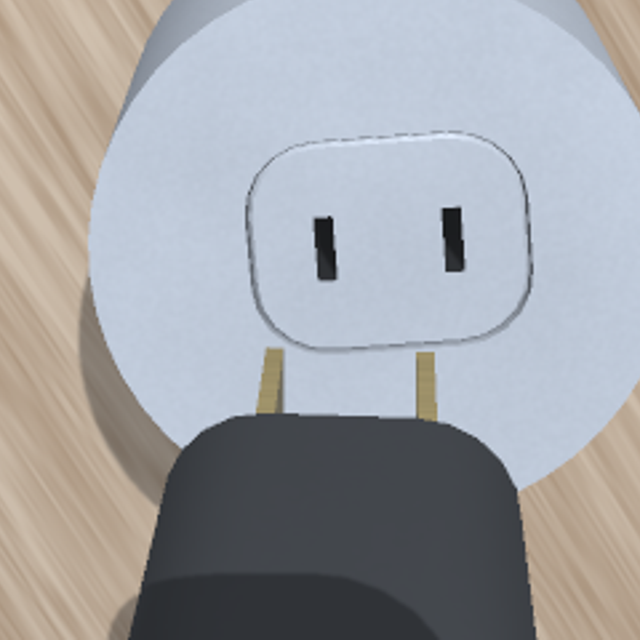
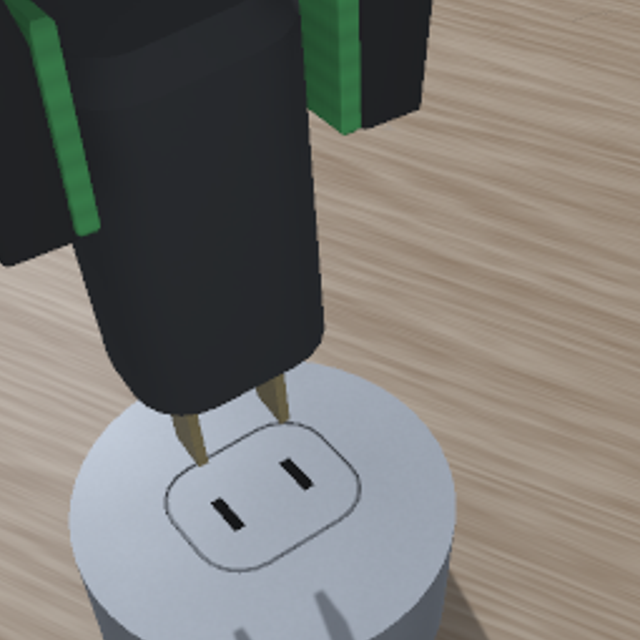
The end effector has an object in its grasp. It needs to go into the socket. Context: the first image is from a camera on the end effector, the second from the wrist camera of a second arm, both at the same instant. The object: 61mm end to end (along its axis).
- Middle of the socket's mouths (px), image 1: (389, 244)
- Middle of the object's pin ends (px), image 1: (350, 381)
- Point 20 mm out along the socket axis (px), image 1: (400, 375)
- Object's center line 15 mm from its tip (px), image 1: (343, 515)
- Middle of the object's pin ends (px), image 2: (233, 430)
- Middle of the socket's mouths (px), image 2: (262, 493)
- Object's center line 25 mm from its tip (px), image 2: (206, 291)
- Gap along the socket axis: 18.5 mm
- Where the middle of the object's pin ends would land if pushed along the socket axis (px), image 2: (244, 512)
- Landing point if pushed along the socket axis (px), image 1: (347, 259)
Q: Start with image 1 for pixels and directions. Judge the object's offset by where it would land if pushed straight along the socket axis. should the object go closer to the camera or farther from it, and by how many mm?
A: closer to the camera, 1.3 mm
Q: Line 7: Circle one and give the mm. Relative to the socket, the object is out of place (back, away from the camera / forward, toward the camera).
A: Back, away from the camera, 1.3 mm
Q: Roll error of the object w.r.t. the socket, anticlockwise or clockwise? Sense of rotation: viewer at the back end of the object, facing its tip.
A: Clockwise
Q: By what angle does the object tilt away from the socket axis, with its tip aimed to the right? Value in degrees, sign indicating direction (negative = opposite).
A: 3
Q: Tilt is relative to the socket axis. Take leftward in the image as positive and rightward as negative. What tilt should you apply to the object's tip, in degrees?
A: 3°
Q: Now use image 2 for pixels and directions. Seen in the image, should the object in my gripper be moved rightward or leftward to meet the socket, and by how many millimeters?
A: Rightward, 3.1 mm
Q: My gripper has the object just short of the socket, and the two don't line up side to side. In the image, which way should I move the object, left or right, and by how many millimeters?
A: Right, 3.1 mm
